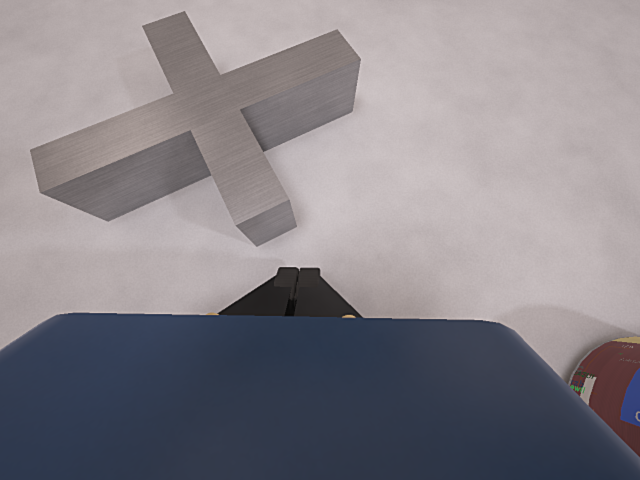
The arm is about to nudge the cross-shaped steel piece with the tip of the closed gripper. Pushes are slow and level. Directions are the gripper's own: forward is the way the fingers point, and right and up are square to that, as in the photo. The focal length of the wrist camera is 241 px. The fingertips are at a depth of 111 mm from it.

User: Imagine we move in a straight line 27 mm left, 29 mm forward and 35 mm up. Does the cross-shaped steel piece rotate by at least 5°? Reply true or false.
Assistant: false

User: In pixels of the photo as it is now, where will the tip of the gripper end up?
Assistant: (251, 188)
